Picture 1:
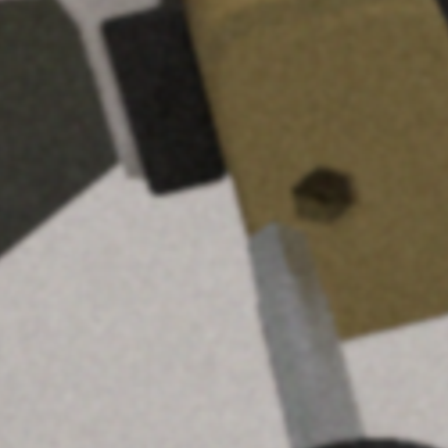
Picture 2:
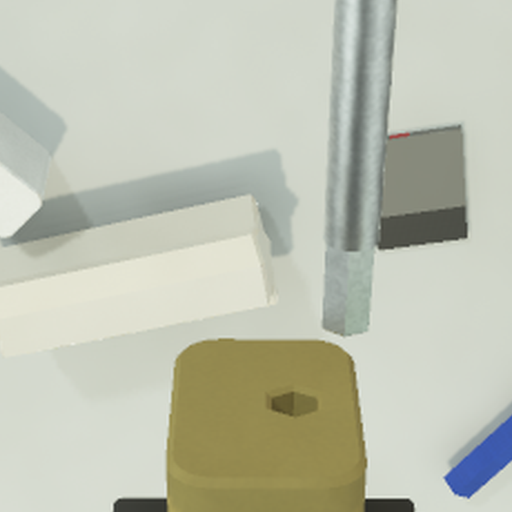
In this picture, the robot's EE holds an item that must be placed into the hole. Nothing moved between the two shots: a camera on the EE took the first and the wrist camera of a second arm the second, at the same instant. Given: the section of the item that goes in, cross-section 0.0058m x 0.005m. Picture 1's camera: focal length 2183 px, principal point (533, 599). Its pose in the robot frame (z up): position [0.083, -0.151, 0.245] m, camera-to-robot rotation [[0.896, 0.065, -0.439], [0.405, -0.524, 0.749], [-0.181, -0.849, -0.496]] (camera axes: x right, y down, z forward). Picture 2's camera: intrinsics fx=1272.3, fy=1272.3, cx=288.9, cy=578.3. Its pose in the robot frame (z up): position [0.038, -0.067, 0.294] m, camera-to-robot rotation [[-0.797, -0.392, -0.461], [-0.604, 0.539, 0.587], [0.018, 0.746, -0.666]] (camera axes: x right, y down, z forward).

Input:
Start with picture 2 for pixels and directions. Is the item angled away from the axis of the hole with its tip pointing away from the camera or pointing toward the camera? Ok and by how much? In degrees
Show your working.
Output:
If it were straight, the item would be seen about 63° from end-on
It's seen about 61° from end-on
Its back end leans 63 - 61 = 2° toward the camera, so its tip points away from the camera
Answer: Away, 2 degrees
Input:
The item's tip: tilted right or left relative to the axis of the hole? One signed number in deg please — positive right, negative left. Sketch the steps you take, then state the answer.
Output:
Tip at (345, 325)
30 mm back along its center line: (363, 38)
If it were straight, that would be at (360, 35)
The difference has a component of 3.5 px right
At about 10.71 px/mm, that's 3.5 / 10.71 = 0.3 mm
Its back end leans asin(0.3 / 30) = 1° that way, so its tip points left
Answer: -1
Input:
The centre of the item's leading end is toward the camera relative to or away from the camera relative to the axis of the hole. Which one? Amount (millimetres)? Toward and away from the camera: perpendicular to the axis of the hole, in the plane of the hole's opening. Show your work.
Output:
Picture 2: tip at (345, 325), hole at (294, 400)
Picture 1: tip at (277, 249), hole at (323, 200)
Let g be the gap along the axis, d the offset away from picture 2's camera, and s the offset to the right in picture 2
s ≈ 5.4 mm
In picture 2 it looks 8.1 mm out along the axis: 0.86 g + 0.51 d - 0.01 s = 8.1
In picture 1 it looks 2.7 mm out along the axis: 0.47 g + 0.87 d - 0.12 s = 2.7
Solving: g = 10.6 mm, d = -1.9 mm
Answer: Toward, 1.9 mm
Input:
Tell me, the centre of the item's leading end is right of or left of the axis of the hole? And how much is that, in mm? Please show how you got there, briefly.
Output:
Tip at (345, 325), hole at (294, 400)
Gap along the axis ≈ 10.6 mm
Pushed straight in, it lands at (341, 410)
Its miss has a component of 47.3 px right
Scale that way ≈ 8.76 px/mm
Offset = 47.3 / 8.76 = 5.4 mm
Answer: Right, 5.4 mm
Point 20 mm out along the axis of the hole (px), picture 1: (360, 310)
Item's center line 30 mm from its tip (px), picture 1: (326, 432)
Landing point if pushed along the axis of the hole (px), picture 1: (261, 193)
